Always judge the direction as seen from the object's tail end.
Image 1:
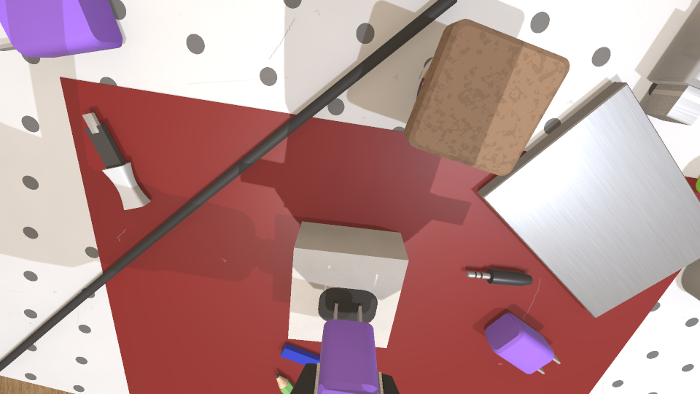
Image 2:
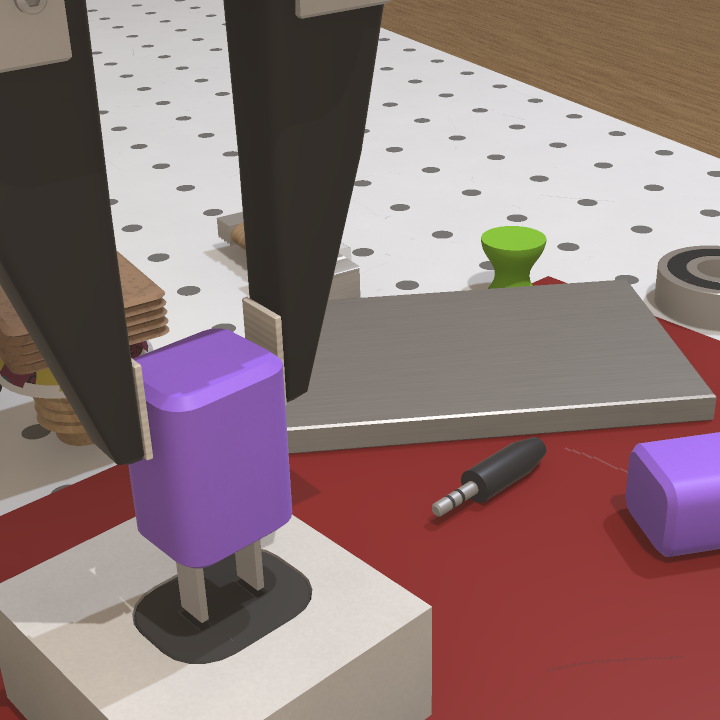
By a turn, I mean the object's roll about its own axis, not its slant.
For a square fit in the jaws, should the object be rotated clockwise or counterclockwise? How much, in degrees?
5 deg clockwise
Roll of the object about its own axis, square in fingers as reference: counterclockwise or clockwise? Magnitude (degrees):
5 deg counterclockwise
